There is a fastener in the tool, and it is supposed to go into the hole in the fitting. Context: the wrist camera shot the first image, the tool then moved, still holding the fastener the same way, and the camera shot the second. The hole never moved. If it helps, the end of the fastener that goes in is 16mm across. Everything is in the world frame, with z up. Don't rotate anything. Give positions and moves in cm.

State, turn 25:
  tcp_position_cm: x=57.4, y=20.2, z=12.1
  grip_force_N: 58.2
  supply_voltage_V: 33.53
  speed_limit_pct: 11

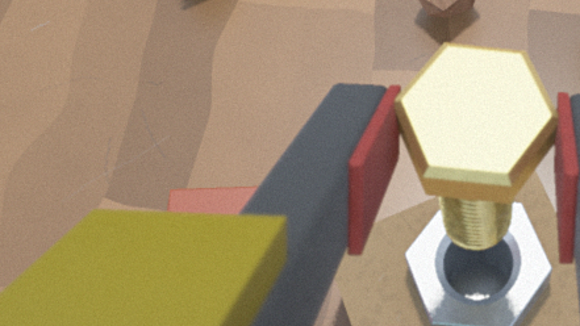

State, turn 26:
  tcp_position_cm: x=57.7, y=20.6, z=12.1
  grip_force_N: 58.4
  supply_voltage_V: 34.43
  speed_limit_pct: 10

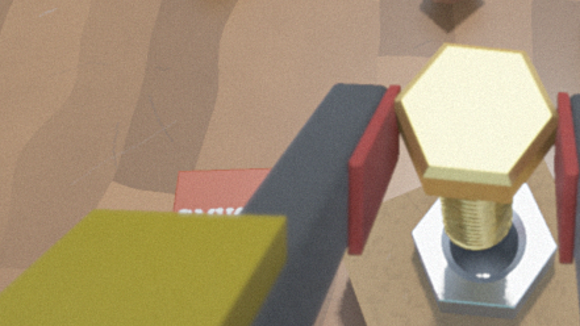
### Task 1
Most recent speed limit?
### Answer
10%
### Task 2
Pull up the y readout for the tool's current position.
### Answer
20.6 cm
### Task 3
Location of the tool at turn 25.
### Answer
x=57.4, y=20.2, z=12.1
